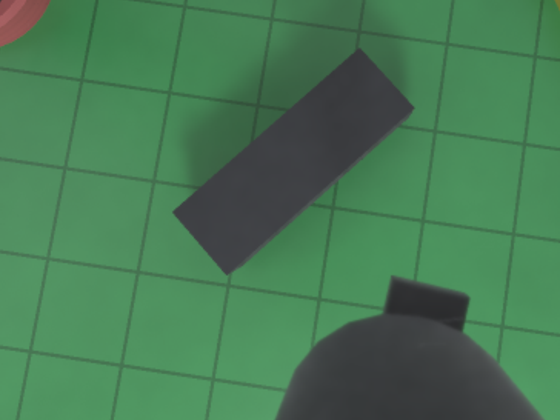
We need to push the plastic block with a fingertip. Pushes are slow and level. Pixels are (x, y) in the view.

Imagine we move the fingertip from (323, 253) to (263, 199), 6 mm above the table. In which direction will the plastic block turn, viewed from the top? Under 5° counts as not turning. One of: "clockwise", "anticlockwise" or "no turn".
clockwise
